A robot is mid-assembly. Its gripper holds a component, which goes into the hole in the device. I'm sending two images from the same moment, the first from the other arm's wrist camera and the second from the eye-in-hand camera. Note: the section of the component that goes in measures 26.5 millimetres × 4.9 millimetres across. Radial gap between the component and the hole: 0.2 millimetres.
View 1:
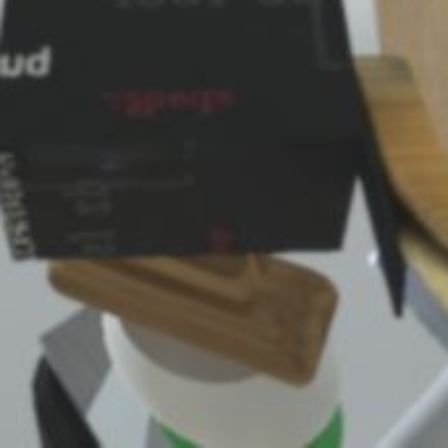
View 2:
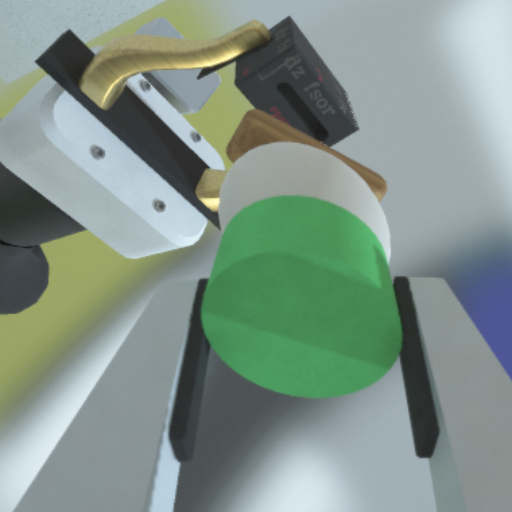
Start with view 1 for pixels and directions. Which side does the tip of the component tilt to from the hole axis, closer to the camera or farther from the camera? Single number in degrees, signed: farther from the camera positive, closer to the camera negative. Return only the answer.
0
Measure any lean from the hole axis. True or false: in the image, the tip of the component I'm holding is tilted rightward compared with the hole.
False
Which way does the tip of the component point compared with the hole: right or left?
Left
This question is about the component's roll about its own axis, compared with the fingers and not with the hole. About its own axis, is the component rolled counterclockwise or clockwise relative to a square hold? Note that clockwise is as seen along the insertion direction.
Clockwise
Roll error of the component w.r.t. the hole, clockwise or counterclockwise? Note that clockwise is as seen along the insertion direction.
Counterclockwise
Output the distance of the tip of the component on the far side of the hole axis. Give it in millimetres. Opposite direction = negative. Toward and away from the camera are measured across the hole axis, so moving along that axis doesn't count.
0
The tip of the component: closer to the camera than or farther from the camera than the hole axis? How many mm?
0 mm
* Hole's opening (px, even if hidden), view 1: (160, 169)
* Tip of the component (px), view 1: (163, 236)
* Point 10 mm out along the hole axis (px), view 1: (162, 208)
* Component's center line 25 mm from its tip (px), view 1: (200, 309)
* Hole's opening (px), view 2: (303, 113)
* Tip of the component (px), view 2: (308, 144)
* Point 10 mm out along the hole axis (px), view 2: (306, 129)
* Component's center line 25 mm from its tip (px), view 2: (307, 183)
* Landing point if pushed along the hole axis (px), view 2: (303, 113)
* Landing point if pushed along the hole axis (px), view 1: (160, 169)
